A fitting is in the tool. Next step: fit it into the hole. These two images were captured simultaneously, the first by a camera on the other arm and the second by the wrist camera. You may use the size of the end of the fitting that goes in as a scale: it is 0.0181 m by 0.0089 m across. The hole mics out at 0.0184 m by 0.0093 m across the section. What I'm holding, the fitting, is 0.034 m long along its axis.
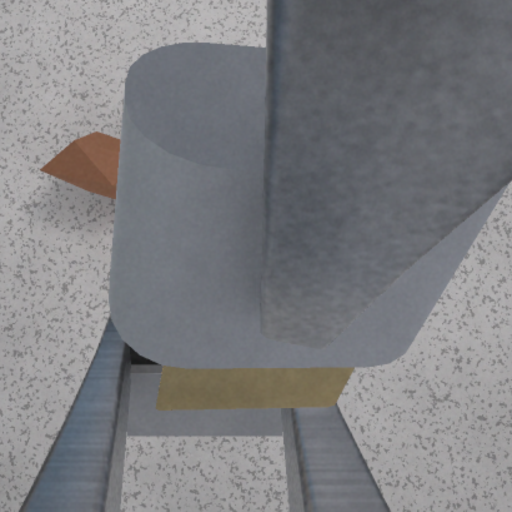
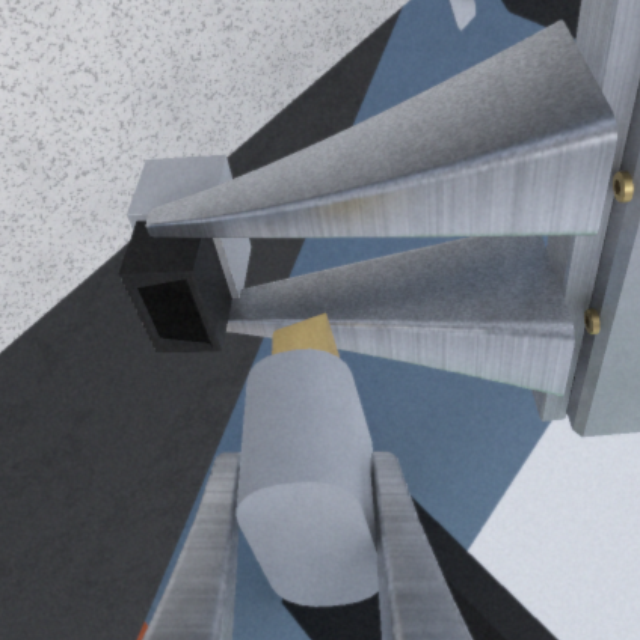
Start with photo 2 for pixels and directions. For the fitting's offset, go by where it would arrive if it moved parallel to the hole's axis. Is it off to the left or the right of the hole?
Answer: right
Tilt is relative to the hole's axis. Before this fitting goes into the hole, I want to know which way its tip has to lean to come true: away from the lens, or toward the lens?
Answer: Toward the lens
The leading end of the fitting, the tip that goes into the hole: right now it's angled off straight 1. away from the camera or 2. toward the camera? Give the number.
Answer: 1
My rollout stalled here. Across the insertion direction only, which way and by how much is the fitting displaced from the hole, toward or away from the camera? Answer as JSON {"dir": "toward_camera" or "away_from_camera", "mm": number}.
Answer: {"dir": "toward_camera", "mm": 12}
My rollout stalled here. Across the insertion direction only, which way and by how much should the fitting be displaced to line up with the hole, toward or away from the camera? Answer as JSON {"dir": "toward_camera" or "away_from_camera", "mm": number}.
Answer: {"dir": "away_from_camera", "mm": 12}
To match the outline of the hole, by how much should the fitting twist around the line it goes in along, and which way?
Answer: Clockwise, 6°.
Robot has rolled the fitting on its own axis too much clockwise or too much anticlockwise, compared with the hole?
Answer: anticlockwise
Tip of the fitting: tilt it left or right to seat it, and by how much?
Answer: Right by 3°
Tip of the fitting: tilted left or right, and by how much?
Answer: Left by 3°
